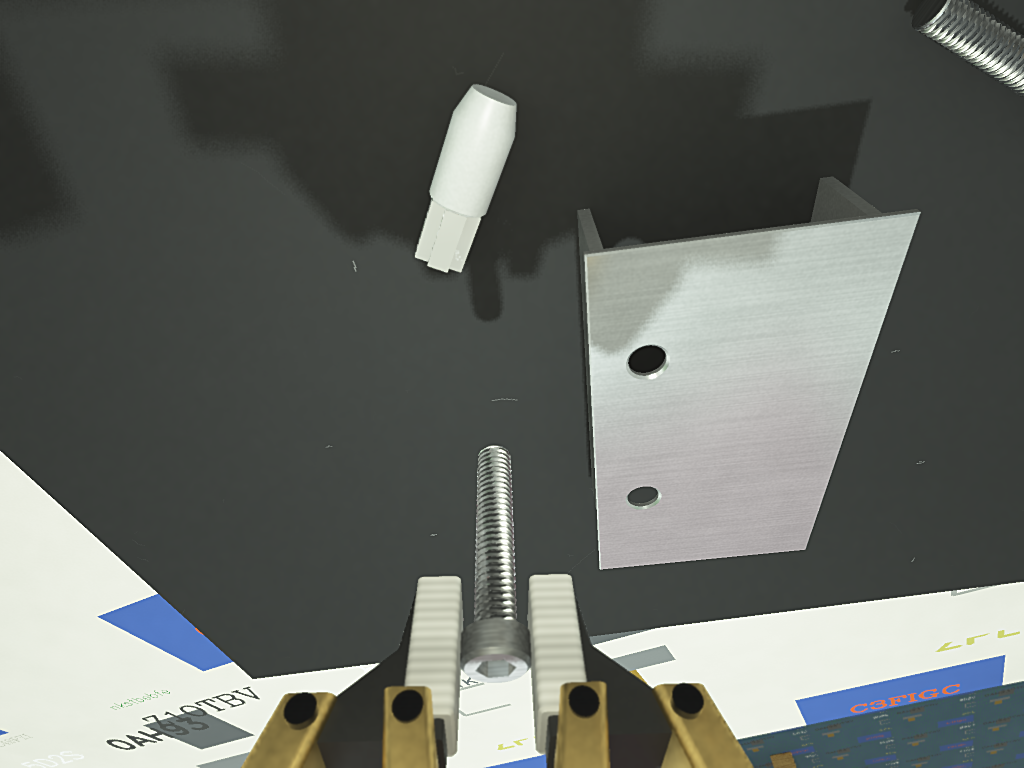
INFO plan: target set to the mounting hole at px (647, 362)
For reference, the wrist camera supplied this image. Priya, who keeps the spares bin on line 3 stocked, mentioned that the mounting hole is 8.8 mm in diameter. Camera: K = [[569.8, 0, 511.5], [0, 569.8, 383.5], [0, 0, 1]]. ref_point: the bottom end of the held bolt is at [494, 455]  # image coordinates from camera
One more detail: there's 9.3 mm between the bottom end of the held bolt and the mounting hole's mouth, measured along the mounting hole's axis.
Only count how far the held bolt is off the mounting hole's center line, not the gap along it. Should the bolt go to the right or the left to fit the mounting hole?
It should go to the right.
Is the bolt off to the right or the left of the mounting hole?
It's off to the left.
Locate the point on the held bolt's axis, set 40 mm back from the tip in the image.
[495, 614]
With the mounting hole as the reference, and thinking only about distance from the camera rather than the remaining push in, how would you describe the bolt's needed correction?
Closer to the camera
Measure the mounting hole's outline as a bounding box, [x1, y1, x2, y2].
[628, 346, 667, 377]
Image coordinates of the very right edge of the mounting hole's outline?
[667, 359]
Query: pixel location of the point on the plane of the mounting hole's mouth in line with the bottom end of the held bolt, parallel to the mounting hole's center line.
[494, 428]
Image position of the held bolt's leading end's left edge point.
[478, 458]
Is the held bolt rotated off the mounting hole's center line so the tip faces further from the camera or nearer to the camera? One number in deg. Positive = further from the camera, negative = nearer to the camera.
0
